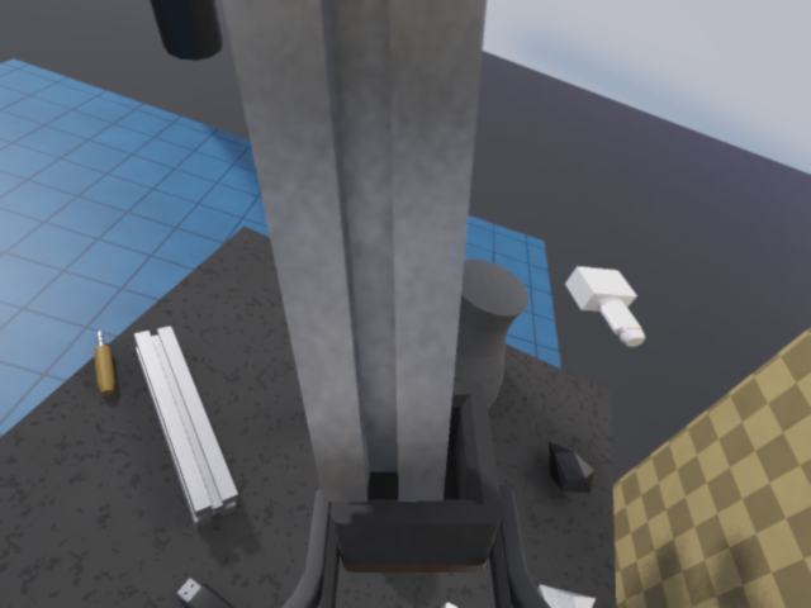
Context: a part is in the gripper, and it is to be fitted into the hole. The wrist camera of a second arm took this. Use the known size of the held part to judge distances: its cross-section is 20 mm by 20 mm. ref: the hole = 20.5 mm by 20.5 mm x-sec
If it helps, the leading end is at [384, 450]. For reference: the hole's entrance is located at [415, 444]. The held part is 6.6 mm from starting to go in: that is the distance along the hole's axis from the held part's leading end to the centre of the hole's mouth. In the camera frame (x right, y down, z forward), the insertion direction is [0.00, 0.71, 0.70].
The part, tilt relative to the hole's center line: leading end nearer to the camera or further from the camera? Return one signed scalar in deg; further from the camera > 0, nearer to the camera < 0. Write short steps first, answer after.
If it were straight, the part would be seen about 30° from end-on
It's seen about 35° from end-on
Its tail end leans 35 - 30 = 5° further from the camera, so its leading end points nearer to the camera
=> -5
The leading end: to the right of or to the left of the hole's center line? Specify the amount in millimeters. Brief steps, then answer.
Leading end at [384, 450], hole at [415, 444]
Gap along the axis ≈ 6.6 mm
Pushed straight in, it lands at [385, 468]
Its miss has a component of 29.5 px to the left
Scale that way ≈ 5.1 px/mm
Offset = 29.5 / 5.1 = 5.8 mm
=> 5.8 mm left
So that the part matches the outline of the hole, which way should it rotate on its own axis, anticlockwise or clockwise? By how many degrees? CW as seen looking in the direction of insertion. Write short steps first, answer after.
Across its leading end, its midline runs from [330, 450] to [439, 450]
Matched to the hole, that would run from [330, 450] to [439, 450]
So it's rolled about 0°
=> 0 degrees
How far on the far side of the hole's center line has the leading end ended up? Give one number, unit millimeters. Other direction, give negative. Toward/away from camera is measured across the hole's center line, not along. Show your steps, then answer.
Leading end at [384, 450], hole at [415, 444]
Gap along the axis ≈ 6.6 mm
Pushed straight in, it lands at [385, 468]
Its miss has a component of 22.9 px nearer to the camera
Scale that way ≈ 4.66 px/mm
Offset = 22.9 / 4.66 = 4.9 mm
=> -4.9
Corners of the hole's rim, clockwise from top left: [366, 402], [462, 402], [471, 494], [360, 494]
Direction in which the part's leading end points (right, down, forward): [0.01, 0.77, 0.63]
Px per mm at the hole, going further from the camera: 4.5
